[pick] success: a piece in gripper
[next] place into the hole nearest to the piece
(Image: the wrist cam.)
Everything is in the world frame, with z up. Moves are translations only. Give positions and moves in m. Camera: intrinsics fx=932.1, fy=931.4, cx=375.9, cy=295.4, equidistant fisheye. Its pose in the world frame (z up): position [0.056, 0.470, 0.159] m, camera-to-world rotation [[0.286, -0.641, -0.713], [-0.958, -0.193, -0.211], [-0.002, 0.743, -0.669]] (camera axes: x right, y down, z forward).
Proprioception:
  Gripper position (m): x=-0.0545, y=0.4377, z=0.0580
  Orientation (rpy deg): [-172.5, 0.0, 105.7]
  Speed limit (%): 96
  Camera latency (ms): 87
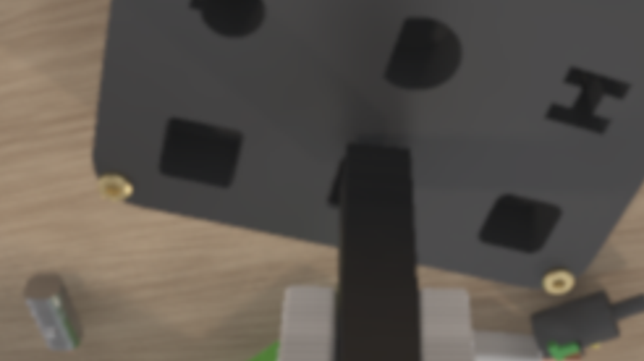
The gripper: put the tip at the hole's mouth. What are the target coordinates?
x=-0.0621, y=0.4375, z=0.0549
